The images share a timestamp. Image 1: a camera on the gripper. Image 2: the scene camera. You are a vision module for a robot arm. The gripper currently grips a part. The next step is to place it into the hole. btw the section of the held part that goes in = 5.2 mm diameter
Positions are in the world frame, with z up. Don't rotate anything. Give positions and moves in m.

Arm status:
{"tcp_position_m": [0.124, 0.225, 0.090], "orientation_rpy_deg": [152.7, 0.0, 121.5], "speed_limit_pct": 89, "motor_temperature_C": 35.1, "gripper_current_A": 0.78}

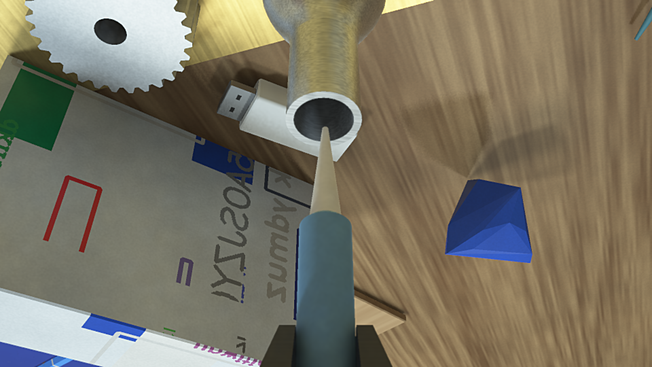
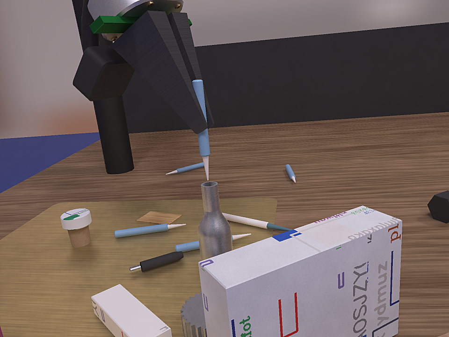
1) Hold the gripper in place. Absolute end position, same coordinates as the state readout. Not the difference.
[0.124, 0.225, 0.090]
